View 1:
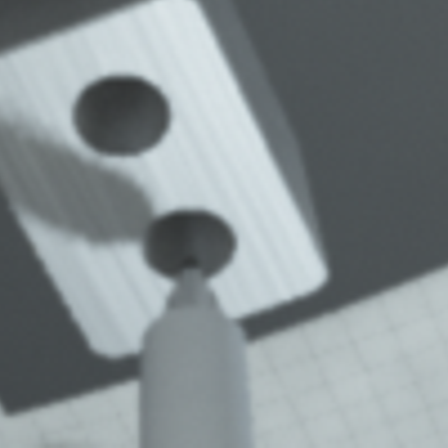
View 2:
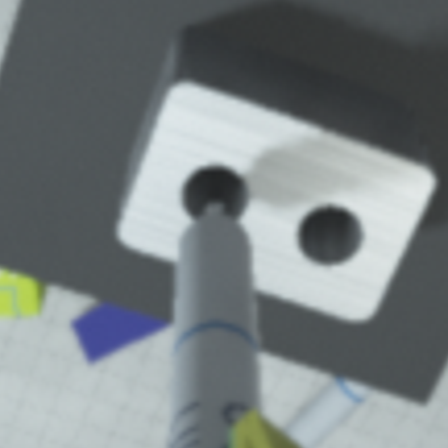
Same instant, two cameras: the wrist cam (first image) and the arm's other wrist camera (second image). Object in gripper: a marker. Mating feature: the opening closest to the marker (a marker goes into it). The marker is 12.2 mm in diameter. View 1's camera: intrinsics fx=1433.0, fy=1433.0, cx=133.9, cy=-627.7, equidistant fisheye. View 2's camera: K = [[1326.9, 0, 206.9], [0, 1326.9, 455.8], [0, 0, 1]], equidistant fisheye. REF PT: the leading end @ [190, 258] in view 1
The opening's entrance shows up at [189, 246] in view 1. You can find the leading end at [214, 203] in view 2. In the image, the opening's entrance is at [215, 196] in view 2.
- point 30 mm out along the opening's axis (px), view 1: [200, 382]
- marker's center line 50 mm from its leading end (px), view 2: [215, 335]
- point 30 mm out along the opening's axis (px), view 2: [212, 270]
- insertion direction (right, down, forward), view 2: [0.02, -0.57, 0.82]
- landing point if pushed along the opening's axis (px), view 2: [214, 196]
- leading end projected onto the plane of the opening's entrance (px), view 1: [189, 246]
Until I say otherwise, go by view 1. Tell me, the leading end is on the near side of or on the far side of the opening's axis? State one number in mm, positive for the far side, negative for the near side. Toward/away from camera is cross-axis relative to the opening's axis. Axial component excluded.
0.0
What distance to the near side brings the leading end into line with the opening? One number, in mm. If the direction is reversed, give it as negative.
0.0
